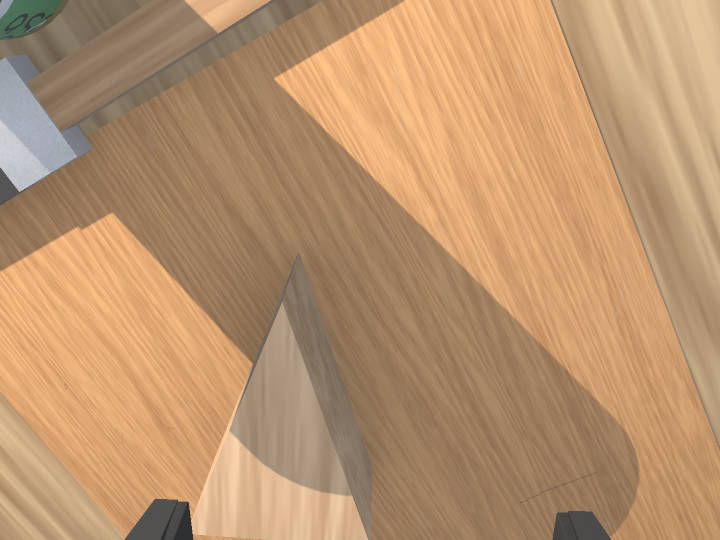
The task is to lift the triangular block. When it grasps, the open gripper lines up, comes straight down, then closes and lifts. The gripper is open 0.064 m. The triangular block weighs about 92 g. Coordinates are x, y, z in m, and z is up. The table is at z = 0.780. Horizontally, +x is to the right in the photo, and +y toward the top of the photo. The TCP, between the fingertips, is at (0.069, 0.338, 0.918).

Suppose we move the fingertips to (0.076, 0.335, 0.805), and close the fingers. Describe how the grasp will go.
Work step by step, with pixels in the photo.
Open fingertips: (300, 282) and (487, 286)
Their height above the table: 0.025 m
Way in: a finger hits the triangular block at (288, 319).
Answer: A finger hits the triangular block on the way in.

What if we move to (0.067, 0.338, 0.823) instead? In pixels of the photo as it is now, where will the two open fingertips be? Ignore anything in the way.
(266, 298) and (469, 302)

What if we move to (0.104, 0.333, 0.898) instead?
(384, 472) and (694, 480)

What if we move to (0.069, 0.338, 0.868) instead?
(246, 374) and (502, 380)

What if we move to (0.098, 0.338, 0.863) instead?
(359, 365) and (609, 370)

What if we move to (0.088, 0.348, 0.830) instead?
(331, 277) and (546, 281)

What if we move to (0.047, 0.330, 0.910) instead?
(96, 521) and (420, 530)

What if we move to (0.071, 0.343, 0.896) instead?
(226, 424) and (534, 432)
